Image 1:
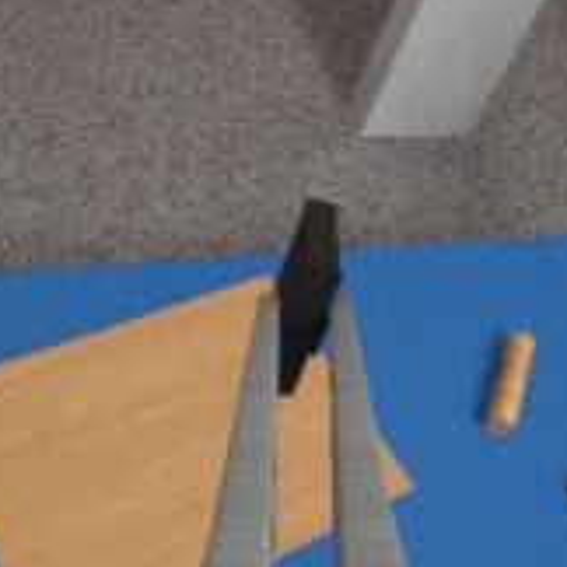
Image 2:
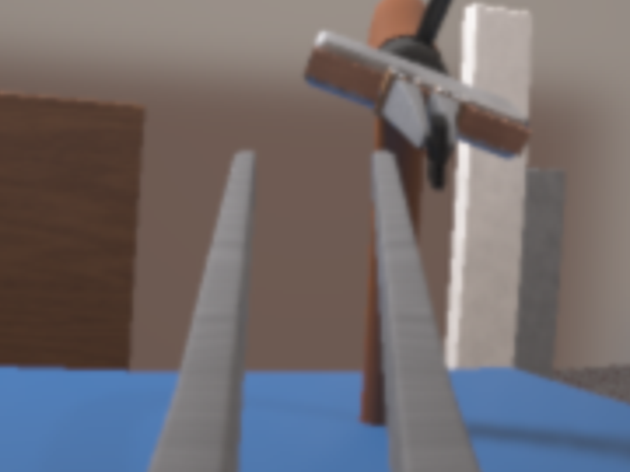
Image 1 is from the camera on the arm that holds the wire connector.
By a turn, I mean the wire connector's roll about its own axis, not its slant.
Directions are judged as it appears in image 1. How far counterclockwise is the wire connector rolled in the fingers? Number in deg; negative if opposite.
-17
